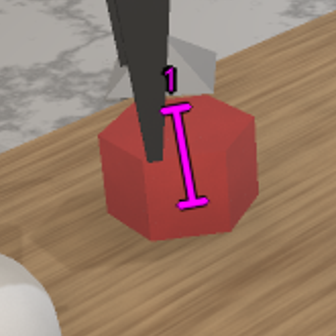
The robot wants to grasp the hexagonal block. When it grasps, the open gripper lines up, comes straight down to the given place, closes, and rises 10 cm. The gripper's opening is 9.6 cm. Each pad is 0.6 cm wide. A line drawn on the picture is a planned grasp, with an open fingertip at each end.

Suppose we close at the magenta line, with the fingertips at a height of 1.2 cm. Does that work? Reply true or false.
false
